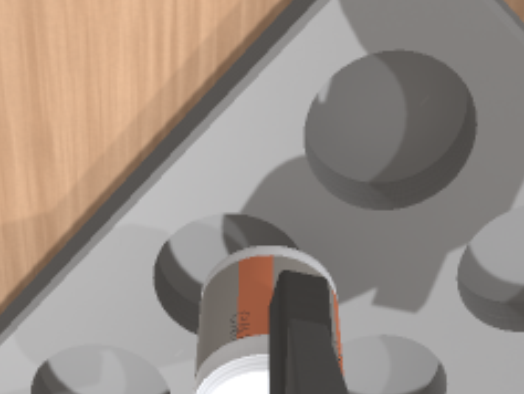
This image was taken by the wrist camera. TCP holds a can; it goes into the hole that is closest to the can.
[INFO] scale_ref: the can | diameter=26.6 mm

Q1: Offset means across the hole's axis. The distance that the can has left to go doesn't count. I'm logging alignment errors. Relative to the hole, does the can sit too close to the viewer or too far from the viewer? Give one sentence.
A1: It sits too far from the viewer.
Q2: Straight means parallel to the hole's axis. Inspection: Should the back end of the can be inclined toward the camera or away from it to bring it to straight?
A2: The back end should be inclined 3° toward the camera.
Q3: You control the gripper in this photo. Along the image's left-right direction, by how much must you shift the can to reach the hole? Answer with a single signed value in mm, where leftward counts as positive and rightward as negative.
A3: +7.6 mm
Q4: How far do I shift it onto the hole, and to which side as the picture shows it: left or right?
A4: 7.6 mm to the left
